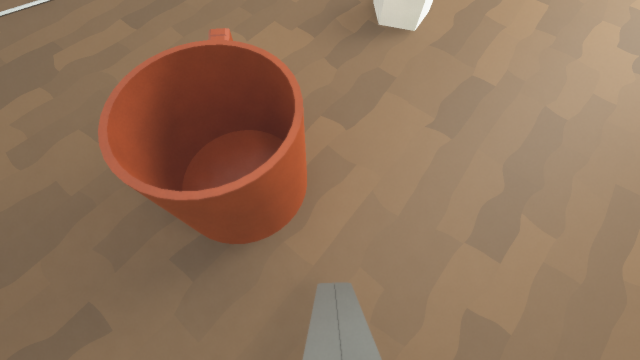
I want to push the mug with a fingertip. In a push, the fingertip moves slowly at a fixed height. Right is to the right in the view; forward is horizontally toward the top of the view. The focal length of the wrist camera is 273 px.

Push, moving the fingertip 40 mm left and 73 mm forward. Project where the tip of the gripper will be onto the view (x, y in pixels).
(258, 144)

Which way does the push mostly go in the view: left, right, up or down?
up

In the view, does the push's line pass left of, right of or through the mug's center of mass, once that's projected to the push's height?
Right of it

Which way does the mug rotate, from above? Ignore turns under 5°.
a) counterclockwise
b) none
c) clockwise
a
